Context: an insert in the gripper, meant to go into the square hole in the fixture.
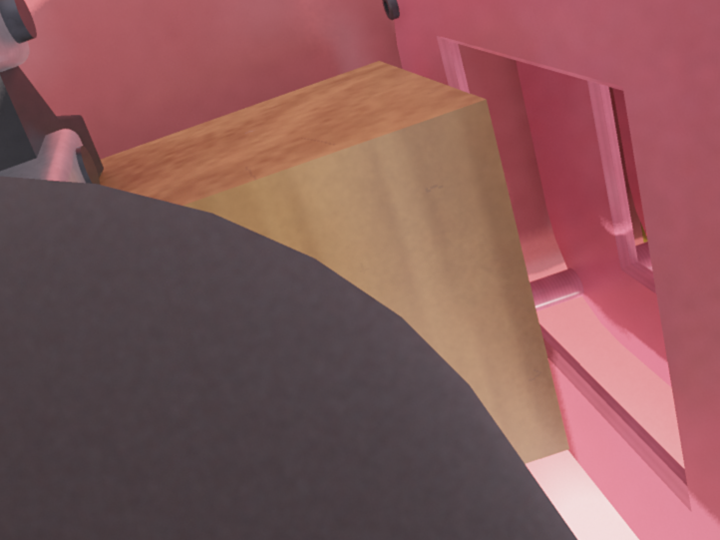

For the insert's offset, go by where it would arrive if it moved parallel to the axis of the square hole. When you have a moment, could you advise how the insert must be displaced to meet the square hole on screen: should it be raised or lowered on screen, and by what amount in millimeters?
Lowered, 4.0 mm
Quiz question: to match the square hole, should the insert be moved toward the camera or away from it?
Toward it
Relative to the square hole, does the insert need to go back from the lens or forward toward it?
Forward toward the lens, 9.1 mm.
